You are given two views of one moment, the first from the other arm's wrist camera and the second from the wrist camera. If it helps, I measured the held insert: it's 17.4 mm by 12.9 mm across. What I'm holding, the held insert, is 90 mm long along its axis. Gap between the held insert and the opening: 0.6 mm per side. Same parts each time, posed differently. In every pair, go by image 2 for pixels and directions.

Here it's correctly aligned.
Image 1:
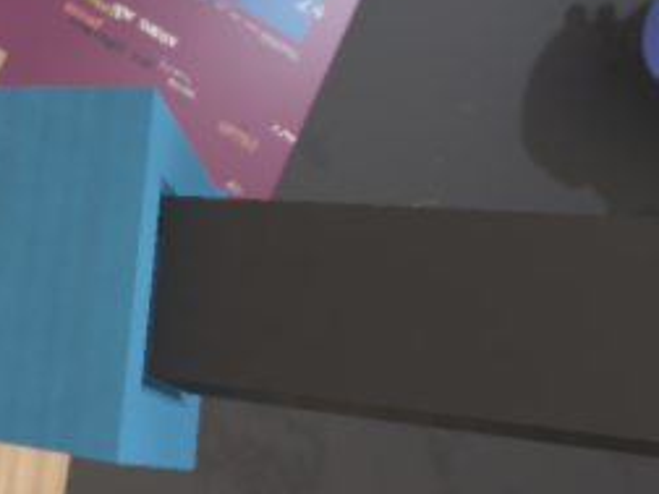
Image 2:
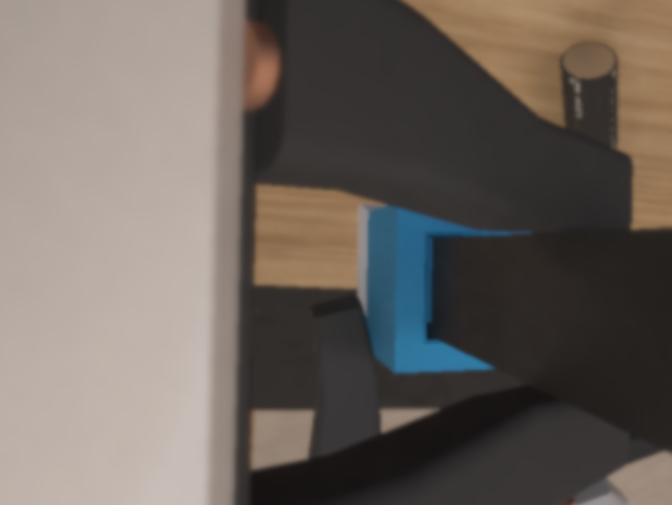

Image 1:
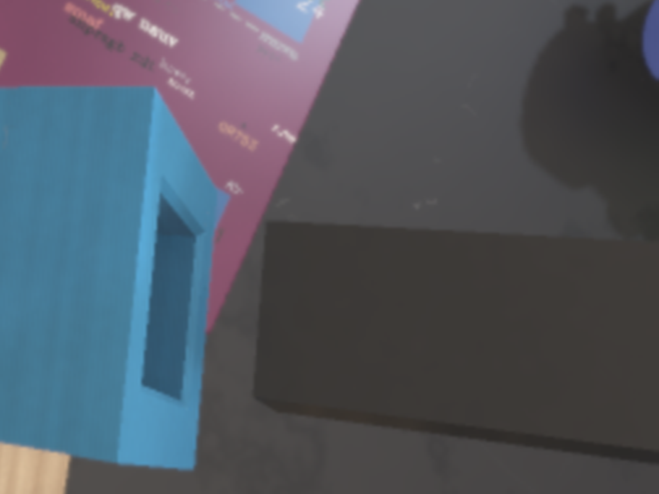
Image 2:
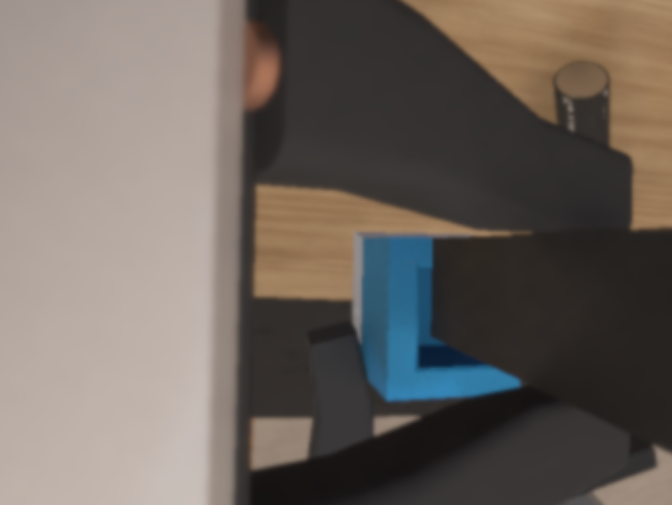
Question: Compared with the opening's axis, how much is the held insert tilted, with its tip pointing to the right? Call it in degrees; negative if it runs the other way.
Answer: 0
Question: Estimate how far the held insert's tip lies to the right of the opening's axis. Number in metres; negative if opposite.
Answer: 0.0003
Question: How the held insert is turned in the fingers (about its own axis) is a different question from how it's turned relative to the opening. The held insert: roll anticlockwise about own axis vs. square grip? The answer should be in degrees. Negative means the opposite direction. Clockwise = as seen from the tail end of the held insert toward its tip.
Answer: 0
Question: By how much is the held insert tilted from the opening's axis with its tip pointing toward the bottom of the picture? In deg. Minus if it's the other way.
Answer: 0
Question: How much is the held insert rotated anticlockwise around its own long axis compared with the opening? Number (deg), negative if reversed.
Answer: 0
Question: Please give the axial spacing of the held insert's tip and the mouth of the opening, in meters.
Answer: 0.0063
